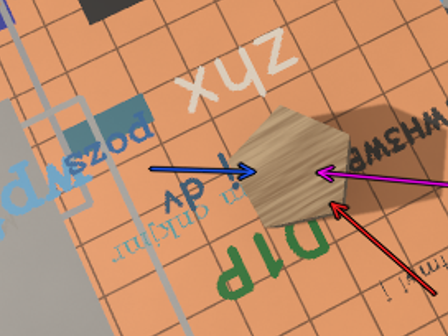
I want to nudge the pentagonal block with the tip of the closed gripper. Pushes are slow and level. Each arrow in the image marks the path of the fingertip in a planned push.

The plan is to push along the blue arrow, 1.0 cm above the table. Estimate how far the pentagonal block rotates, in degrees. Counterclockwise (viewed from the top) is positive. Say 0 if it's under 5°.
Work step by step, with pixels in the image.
The push goes from (151, 168) to (253, 171).
In the image, it goes mostly right.
The center of mass is at (297, 171).
The push's line passes through the center of mass.
Pushing right, through the center of mass, slides it with almost no turn.
Answer: 0
